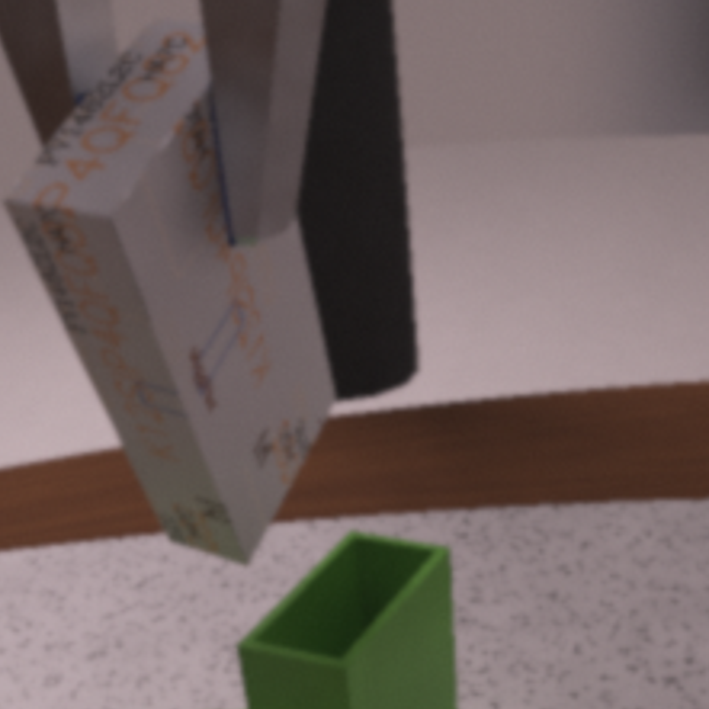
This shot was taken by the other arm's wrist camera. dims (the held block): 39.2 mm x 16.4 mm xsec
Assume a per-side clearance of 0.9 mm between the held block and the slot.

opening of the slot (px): (348, 593)
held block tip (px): (254, 469)
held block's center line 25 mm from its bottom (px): (228, 391)
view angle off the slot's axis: 59 deg
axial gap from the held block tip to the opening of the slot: 21 mm
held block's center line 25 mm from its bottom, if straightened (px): (237, 346)
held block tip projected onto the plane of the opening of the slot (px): (268, 565)
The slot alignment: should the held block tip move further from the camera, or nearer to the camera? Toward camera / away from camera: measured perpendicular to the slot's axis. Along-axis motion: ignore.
nearer
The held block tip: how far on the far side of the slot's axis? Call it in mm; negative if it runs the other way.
+14
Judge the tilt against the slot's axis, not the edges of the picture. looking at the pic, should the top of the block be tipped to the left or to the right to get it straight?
right
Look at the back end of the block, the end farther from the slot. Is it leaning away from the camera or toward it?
Toward it
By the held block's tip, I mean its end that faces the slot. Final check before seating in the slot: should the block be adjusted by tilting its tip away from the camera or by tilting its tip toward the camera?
It should be adjusted by tilting its tip 31° toward the camera.
